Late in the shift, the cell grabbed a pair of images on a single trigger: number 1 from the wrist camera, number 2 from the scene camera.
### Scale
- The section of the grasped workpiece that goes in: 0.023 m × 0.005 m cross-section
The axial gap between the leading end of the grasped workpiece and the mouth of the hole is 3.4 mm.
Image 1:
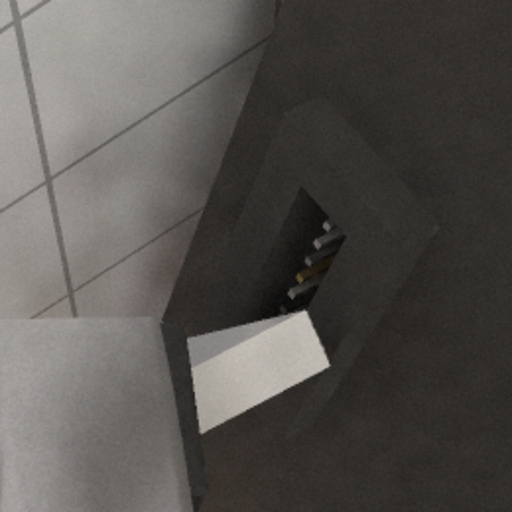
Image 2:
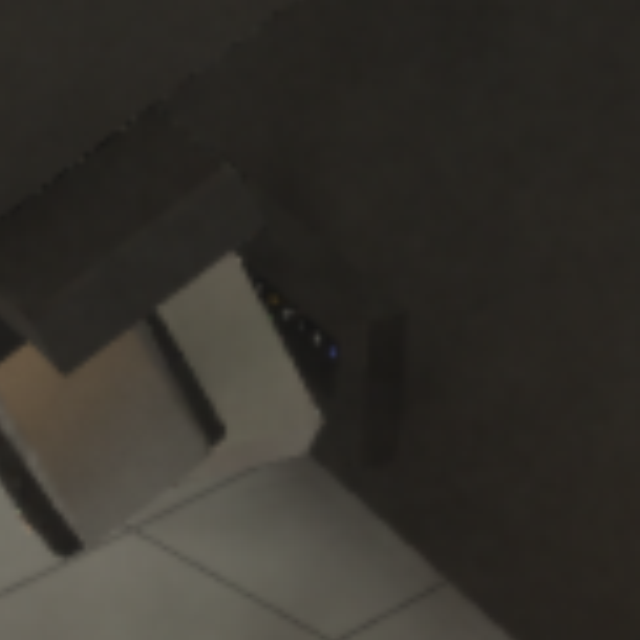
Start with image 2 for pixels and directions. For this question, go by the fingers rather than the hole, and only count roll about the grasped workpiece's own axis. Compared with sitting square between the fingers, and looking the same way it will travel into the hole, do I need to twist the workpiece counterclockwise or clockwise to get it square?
counterclockwise
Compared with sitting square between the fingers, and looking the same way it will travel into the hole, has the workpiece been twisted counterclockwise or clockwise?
clockwise
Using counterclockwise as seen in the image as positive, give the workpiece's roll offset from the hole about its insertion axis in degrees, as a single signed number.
-28
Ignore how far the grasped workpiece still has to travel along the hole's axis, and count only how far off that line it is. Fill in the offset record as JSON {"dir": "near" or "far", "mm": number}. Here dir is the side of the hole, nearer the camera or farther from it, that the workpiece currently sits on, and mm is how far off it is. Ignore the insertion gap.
{"dir": "near", "mm": 4.7}
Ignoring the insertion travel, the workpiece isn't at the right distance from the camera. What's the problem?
It's too close to the camera.
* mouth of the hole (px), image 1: [281, 293]
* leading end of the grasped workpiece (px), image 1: [247, 351]
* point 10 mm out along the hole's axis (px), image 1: [186, 341]
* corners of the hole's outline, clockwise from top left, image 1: [301, 185], [346, 236], [264, 386], [227, 340]
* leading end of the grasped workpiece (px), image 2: [259, 325]
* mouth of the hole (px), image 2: [265, 310]
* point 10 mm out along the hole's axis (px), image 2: [162, 334]
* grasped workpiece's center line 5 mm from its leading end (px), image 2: [207, 337]
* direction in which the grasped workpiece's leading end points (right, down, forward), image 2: [0.82, -0.22, 0.53]
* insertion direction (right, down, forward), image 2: [0.82, -0.22, 0.53]
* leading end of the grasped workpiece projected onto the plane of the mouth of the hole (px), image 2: [293, 317]
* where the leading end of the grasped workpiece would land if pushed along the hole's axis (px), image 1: [278, 335]
